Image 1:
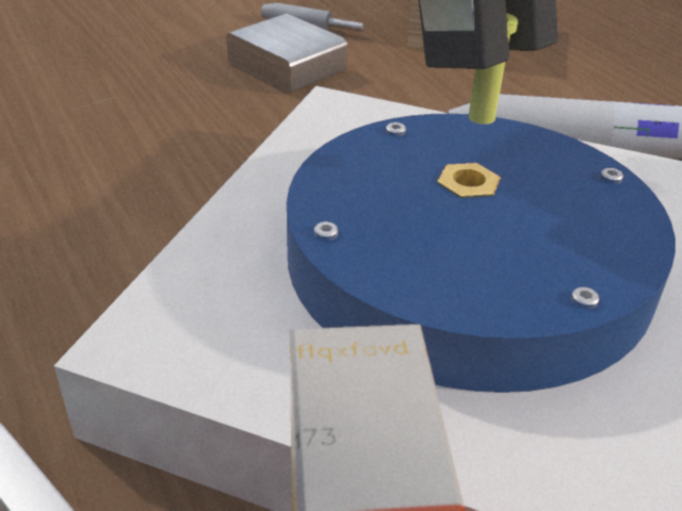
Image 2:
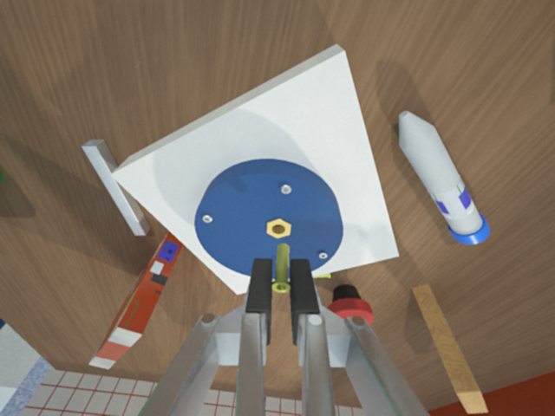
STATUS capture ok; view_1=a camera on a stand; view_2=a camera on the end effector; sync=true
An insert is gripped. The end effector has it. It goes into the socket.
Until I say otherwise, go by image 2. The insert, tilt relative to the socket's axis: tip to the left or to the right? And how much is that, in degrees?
right, 1°
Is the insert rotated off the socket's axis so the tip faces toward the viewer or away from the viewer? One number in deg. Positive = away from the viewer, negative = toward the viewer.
-1
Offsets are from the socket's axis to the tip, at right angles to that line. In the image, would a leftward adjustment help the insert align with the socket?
Yes
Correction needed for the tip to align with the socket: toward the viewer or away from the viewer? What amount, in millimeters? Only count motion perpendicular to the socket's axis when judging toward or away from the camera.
away, 1.6 mm
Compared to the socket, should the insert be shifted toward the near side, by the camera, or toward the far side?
Toward the far side, 1.6 mm.
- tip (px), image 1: [481, 117]
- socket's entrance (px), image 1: [469, 177]
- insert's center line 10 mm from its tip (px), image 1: [487, 81]
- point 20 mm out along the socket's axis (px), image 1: [479, 110]
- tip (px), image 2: [283, 247]
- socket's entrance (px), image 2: [278, 229]
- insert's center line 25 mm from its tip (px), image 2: [281, 285]
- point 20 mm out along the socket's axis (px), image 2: [277, 254]
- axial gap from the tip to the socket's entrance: 16.1 mm
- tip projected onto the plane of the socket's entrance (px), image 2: [283, 227]
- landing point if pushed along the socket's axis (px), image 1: [473, 171]
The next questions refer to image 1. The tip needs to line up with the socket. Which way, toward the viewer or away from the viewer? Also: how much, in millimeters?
toward, 3.7 mm
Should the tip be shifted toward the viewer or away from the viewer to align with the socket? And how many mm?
toward, 3.7 mm
